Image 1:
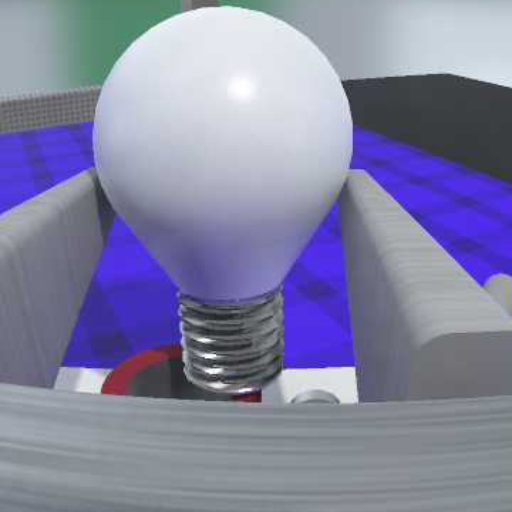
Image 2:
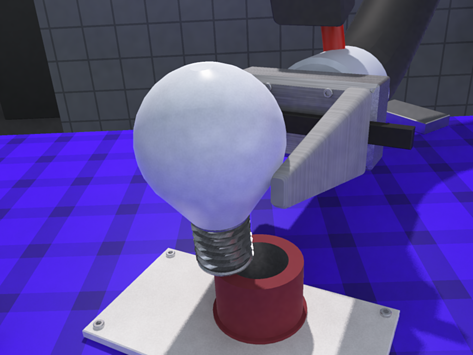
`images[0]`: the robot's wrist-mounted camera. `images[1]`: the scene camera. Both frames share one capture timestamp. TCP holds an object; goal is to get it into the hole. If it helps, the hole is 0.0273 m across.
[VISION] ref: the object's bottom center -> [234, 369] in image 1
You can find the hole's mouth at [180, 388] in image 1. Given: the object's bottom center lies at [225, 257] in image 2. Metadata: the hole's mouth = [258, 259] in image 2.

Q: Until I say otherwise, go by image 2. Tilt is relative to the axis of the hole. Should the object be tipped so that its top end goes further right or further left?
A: right

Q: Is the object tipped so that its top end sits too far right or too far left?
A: left

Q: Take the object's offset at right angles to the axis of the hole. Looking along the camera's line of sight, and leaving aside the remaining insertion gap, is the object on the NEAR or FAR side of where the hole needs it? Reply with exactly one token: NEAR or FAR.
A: FAR

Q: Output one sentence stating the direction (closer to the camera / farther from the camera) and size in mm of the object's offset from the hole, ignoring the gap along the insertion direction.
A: The object is 1 mm farther from the camera.

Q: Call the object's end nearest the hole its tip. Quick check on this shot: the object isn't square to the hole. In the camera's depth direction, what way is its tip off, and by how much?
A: Away from the camera, 5°

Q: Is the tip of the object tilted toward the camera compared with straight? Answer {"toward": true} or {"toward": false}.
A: {"toward": false}

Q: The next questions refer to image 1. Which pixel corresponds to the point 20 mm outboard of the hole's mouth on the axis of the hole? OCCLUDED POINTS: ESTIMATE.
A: [172, 322]

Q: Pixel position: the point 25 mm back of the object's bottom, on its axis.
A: [229, 280]

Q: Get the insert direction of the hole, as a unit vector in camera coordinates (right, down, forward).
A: [0.00, 0.94, 0.34]

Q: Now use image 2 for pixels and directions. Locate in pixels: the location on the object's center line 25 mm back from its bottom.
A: [219, 212]

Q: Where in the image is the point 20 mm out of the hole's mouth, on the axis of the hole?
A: [256, 221]

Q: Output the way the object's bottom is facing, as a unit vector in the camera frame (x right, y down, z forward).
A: [0.08, 0.85, 0.53]

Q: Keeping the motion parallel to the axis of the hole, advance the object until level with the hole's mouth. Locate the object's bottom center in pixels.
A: [225, 260]

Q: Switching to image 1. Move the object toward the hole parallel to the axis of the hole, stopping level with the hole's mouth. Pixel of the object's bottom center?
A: [234, 373]
